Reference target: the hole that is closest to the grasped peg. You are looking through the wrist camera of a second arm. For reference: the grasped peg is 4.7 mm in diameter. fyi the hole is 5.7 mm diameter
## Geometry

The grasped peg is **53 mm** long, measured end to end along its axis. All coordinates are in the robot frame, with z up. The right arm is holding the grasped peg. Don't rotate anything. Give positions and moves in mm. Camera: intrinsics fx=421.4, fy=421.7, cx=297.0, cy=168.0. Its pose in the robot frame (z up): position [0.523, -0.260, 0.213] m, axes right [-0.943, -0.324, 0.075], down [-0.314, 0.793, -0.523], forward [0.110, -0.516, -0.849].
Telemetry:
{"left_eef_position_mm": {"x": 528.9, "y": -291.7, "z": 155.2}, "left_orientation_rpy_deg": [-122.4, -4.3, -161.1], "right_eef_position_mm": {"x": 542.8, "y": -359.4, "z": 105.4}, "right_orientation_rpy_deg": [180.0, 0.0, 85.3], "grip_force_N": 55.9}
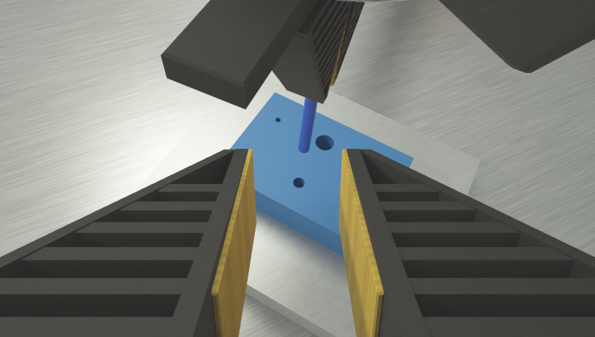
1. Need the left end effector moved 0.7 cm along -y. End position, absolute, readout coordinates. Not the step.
{"x": 528.9, "y": -298.7, "z": 155.2}

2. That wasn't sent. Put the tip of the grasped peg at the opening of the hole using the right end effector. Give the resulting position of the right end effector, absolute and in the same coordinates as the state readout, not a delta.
{"x": 542.6, "y": -359.5, "z": 76.4}

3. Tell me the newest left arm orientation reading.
[-122.4, -4.3, -161.1]
